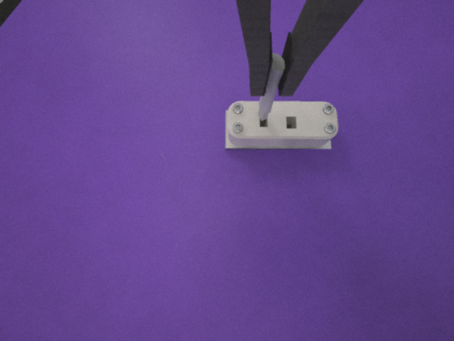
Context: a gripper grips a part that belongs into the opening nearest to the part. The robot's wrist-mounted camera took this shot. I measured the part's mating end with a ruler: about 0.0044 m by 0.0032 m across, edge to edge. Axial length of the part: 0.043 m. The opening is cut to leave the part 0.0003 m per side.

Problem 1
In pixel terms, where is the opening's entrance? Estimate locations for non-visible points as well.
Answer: (263, 122)
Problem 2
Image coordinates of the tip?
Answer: (262, 116)
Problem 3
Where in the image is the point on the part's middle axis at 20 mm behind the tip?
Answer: (267, 96)
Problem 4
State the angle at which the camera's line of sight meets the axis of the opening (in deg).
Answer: 25.1
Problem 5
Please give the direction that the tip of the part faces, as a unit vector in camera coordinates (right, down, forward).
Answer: [0.01, 0.23, 0.97]
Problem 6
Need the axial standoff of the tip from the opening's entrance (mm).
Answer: 0.6
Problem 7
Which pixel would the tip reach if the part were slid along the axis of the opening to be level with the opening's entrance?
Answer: (262, 117)
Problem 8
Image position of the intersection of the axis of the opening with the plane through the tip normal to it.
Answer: (263, 121)
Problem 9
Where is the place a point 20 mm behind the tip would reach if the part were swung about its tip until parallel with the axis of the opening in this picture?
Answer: (268, 97)
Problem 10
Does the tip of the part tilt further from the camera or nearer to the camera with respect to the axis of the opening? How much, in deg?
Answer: 1.5 deg nearer
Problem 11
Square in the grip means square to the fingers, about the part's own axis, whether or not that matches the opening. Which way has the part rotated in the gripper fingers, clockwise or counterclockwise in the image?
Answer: Counterclockwise
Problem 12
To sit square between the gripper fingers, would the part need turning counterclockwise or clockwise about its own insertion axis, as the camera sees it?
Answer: Clockwise
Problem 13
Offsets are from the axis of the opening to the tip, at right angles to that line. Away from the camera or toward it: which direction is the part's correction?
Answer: Toward the camera.
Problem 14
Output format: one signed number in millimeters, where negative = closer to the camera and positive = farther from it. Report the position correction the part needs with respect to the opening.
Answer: -2.6
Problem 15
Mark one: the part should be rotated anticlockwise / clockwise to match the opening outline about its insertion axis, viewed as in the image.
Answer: clockwise
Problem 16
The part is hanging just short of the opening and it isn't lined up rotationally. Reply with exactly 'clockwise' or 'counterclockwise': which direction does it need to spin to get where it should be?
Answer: clockwise
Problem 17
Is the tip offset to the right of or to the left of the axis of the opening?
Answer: Left
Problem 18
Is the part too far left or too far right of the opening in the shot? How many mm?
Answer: Left, 1.7 mm
